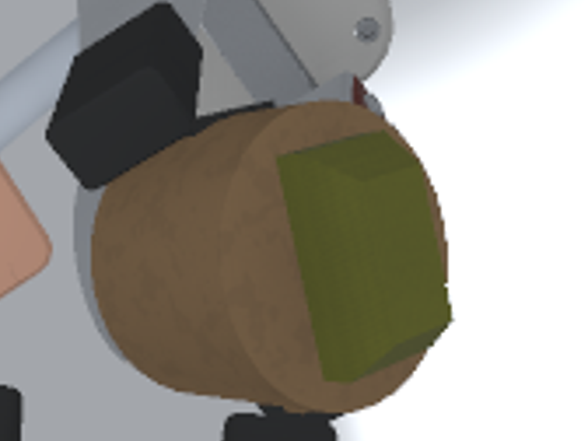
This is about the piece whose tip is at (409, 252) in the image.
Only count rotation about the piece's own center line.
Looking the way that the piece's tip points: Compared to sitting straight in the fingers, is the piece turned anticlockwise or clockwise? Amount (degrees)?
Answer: 29 degrees anticlockwise
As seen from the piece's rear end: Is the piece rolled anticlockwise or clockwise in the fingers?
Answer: Anticlockwise
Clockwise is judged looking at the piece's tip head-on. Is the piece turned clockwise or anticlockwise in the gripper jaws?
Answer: Clockwise
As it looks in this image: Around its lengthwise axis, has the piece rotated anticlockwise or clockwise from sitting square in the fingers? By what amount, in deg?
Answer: 29 degrees clockwise
